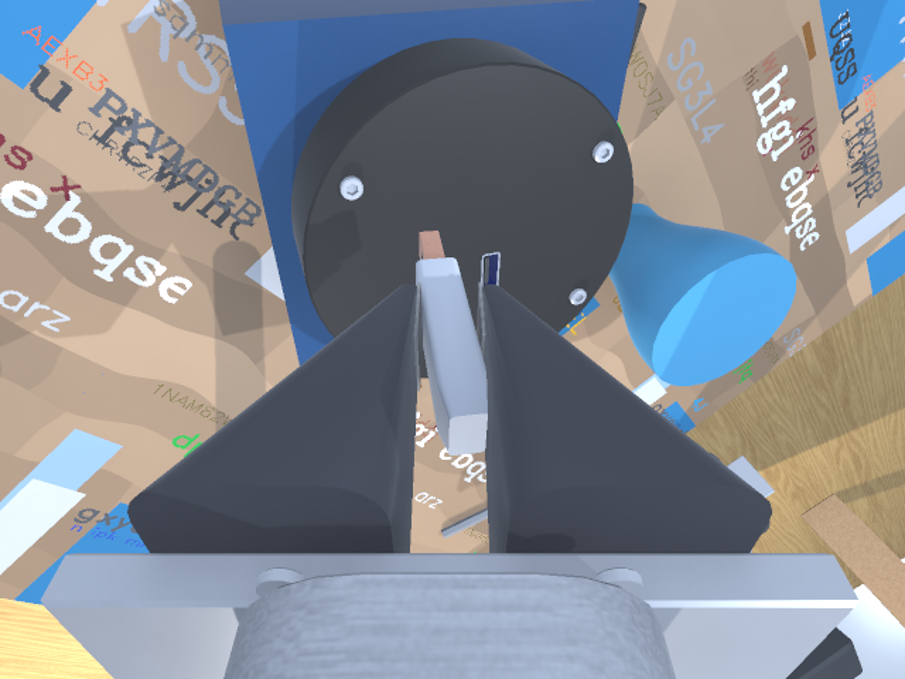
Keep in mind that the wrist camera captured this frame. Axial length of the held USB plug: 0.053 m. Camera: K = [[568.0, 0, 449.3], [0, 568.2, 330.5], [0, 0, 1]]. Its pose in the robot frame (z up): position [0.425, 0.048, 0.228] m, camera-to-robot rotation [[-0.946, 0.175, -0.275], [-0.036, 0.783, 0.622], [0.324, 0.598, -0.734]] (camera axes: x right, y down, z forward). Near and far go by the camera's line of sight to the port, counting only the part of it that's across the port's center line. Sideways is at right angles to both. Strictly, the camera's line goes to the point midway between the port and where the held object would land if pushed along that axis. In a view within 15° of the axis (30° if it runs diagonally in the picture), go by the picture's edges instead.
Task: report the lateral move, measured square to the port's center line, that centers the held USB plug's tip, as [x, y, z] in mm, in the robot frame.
[-29.1, 27.4, 0.0]

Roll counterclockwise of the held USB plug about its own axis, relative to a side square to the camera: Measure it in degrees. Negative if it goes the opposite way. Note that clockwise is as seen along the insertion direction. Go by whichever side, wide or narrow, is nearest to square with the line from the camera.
-9.6

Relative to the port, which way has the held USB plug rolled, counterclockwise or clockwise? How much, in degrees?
0.0°

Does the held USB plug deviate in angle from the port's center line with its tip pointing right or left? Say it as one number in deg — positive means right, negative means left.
11.2

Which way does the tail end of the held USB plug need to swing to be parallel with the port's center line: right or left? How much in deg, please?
Right, 11.2°

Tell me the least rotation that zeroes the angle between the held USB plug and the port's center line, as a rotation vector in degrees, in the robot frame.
[5, -10, 0]

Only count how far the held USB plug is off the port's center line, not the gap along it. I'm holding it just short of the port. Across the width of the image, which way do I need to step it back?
To the right.

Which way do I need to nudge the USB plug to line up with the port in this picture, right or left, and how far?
Right, 10.7 mm

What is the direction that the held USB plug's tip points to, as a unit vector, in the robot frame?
[-0.17, -0.09, -0.98]

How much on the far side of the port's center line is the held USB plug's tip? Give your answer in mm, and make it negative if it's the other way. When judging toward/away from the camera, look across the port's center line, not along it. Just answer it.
-38.5

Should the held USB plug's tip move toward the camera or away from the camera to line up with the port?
Away
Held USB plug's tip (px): [428, 252]
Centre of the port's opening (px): [490, 271]
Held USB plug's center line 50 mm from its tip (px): [465, 422]
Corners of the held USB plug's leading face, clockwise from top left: [419, 231], [438, 229], [438, 271], [419, 272]
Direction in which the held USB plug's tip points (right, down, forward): [-0.15, -0.69, 0.71]
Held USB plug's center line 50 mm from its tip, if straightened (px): [515, 396]
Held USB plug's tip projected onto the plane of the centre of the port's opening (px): [398, 201]
